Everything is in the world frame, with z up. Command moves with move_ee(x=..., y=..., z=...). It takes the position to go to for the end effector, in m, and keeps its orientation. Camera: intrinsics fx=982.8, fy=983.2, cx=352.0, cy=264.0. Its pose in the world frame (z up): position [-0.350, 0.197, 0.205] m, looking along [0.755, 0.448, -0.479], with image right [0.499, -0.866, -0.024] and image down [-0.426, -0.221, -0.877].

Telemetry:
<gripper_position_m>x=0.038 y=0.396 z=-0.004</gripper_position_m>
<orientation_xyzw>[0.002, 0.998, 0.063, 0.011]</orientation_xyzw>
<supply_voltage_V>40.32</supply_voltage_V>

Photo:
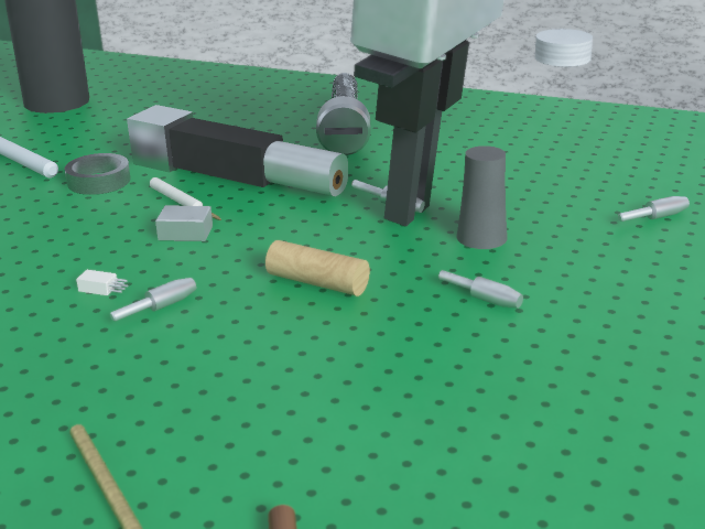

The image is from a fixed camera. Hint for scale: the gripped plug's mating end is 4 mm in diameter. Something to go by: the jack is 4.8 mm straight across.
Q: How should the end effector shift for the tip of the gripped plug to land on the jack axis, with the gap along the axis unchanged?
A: move_ee(x=0.038, y=0.396, z=-0.004)

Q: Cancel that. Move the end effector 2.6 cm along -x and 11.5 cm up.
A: move_ee(x=0.012, y=0.396, z=0.111)
